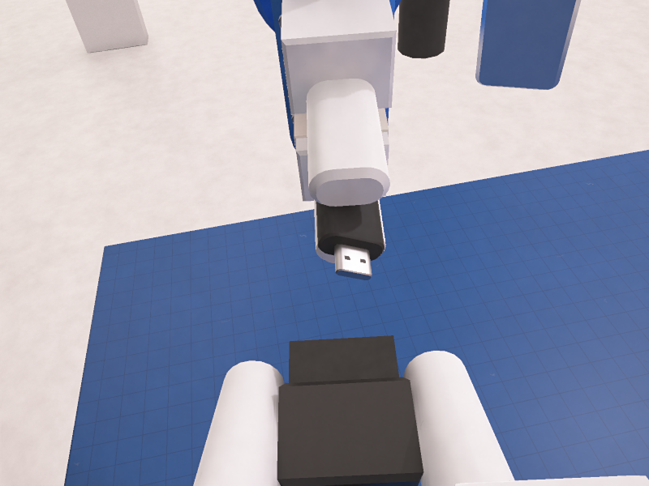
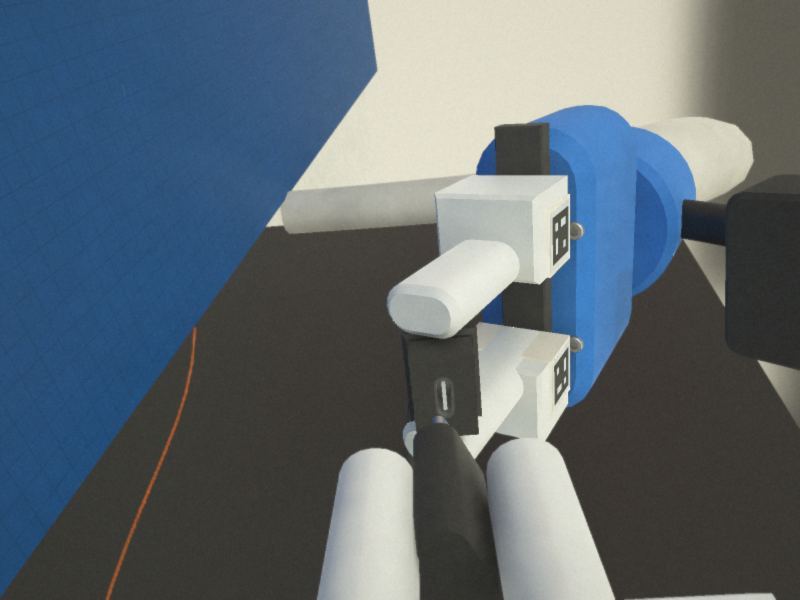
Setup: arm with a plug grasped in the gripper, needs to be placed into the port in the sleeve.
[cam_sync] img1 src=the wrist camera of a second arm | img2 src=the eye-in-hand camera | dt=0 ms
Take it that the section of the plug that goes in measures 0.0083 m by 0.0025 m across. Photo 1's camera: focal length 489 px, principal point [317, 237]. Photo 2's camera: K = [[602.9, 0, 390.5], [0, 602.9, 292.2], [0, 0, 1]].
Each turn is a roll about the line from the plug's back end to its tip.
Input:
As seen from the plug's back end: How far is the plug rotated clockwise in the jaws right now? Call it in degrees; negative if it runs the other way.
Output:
-24
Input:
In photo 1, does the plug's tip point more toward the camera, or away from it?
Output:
toward
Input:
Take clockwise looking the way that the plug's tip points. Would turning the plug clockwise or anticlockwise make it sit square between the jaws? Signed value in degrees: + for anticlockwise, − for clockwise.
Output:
-24
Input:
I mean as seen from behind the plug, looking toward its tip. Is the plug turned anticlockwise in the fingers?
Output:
yes
